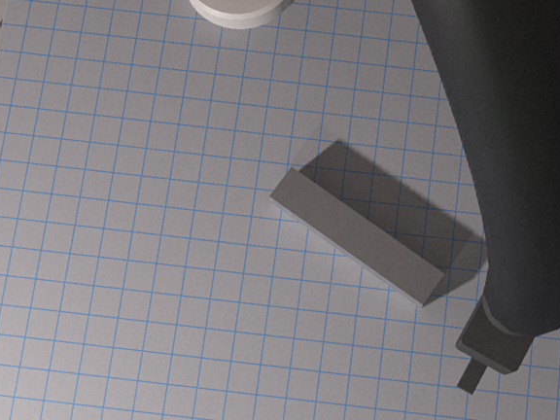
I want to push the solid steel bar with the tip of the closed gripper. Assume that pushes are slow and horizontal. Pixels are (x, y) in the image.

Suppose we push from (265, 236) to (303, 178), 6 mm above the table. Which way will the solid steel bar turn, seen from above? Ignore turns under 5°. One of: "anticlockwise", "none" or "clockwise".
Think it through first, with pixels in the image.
In the image, it goes mostly up.
The center of mass is at (356, 237).
The push's line passes left of the center of mass.
Pushing up, left of the center of mass, turns it clockwise.
Answer: clockwise
